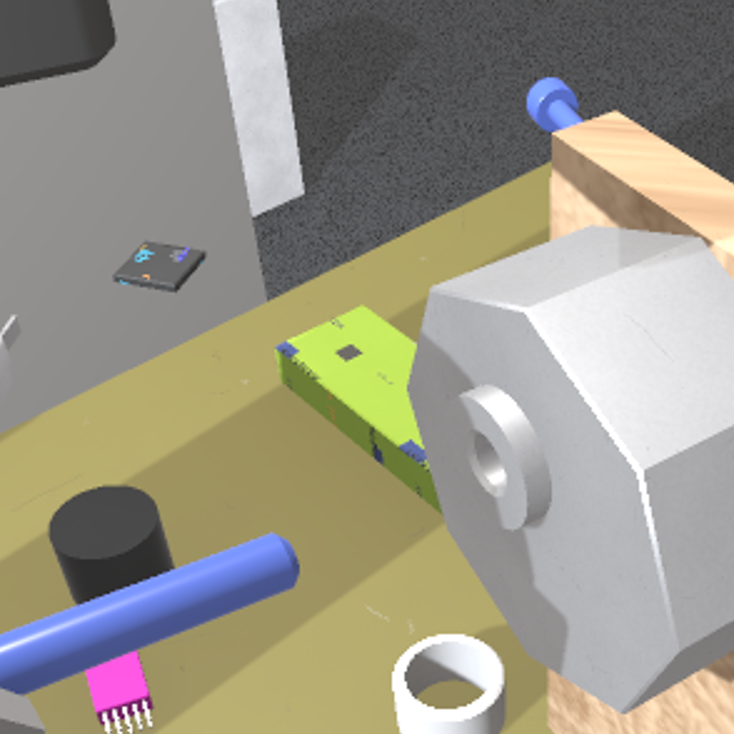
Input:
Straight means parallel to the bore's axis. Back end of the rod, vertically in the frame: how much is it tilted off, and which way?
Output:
4°, up
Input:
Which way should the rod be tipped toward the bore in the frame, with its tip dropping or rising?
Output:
rising
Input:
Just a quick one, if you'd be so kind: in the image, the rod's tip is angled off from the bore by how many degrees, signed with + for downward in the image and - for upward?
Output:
+4°
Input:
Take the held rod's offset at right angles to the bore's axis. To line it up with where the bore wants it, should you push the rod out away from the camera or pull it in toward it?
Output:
Pull in
